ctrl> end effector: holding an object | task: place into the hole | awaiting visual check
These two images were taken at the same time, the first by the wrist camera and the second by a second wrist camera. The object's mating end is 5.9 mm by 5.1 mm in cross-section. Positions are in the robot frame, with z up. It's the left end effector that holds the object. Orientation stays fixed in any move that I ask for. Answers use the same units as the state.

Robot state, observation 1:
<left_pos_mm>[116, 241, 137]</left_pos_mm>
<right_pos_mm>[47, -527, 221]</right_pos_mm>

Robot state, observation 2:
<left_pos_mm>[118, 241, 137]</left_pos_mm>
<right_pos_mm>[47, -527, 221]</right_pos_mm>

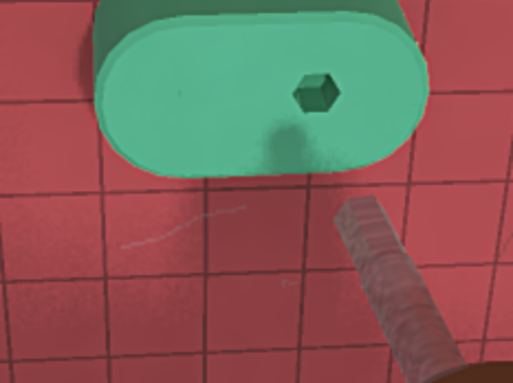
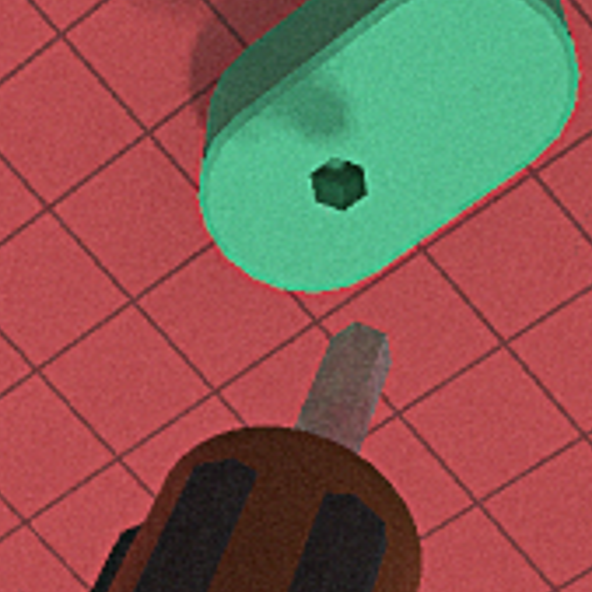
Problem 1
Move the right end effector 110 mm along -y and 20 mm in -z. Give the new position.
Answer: [47, -637, 201]
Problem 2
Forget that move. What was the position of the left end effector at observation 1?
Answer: [116, 241, 137]
